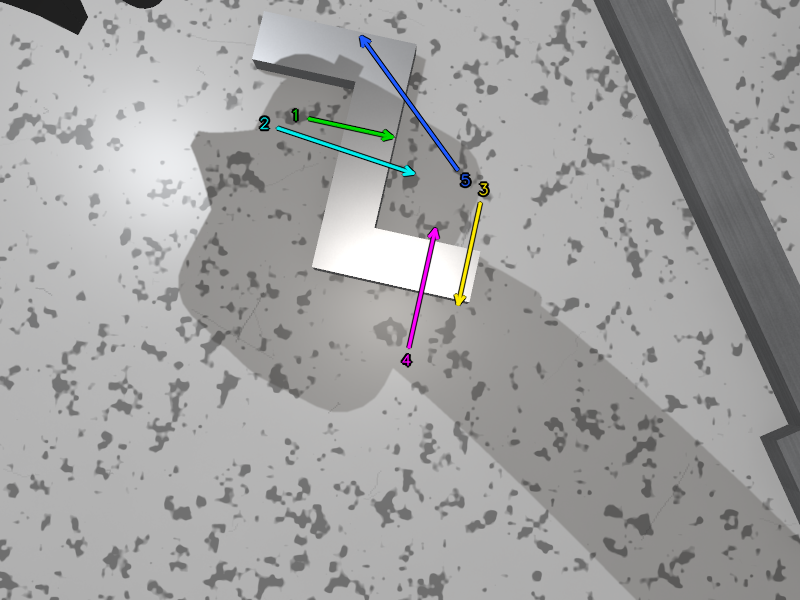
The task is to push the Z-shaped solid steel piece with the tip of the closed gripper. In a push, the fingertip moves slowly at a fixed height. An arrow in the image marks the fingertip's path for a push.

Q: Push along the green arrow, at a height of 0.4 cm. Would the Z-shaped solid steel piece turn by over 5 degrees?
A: Yes.
